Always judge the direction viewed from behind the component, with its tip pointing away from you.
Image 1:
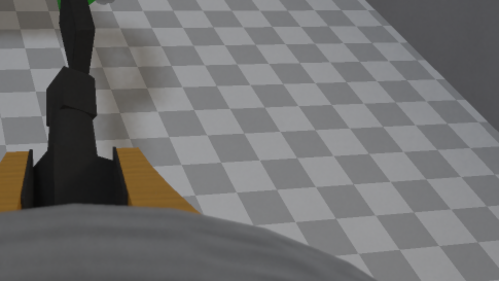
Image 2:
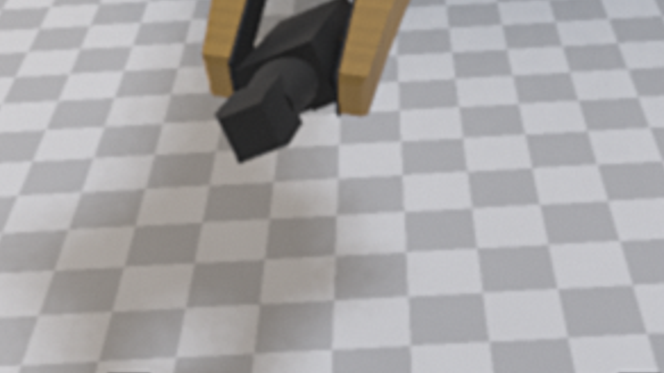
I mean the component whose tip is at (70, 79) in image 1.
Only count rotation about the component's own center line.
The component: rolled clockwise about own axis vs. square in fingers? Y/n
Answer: yes
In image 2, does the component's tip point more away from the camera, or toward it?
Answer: toward
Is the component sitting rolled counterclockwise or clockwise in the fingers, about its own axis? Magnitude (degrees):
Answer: clockwise, 29°
